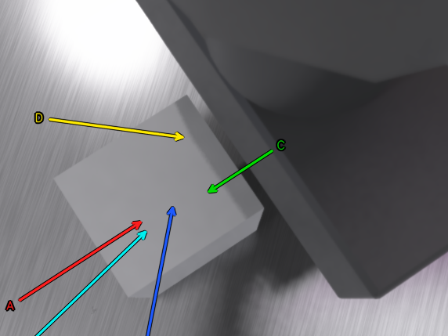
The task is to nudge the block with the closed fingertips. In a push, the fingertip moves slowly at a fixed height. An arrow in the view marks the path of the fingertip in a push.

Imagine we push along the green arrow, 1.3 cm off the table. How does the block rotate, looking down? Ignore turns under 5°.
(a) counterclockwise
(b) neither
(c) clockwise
b
